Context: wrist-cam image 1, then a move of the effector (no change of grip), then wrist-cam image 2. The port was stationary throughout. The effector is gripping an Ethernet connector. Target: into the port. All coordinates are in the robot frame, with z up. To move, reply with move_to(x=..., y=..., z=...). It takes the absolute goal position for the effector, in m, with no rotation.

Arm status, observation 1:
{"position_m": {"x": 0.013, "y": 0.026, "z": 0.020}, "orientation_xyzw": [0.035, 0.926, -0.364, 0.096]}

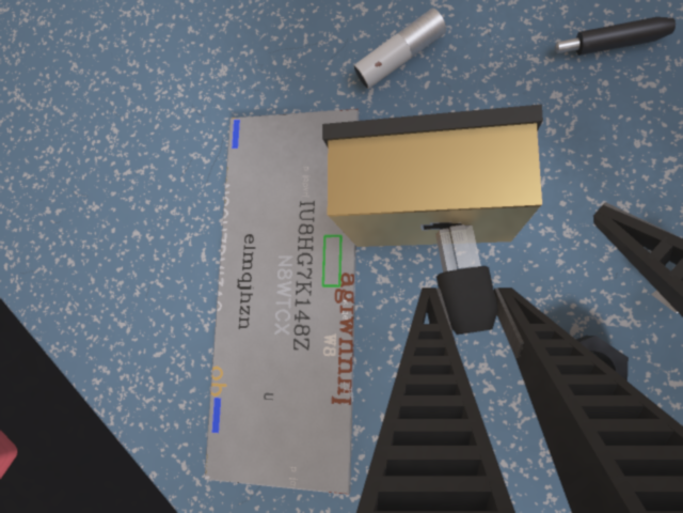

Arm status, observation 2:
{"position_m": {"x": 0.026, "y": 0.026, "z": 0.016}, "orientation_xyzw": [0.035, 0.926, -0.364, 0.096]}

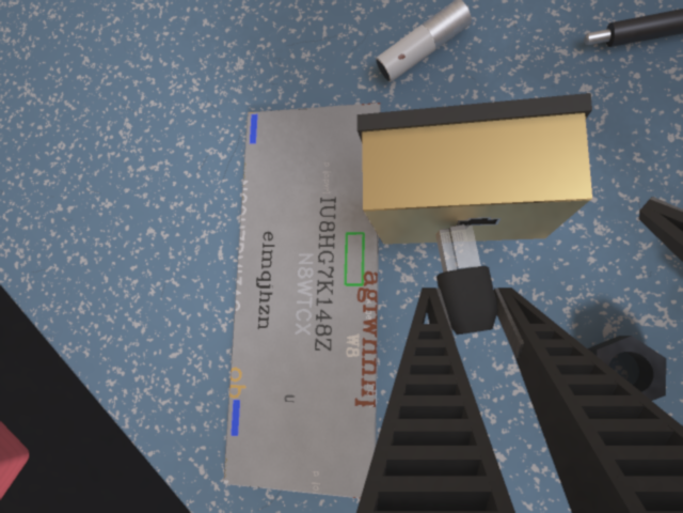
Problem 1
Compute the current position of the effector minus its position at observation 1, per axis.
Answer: {"x": 0.013, "y": 0.000, "z": -0.004}
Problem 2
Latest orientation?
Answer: [0.035, 0.926, -0.364, 0.096]
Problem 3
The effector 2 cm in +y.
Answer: move_to(x=0.026, y=0.046, z=0.016)
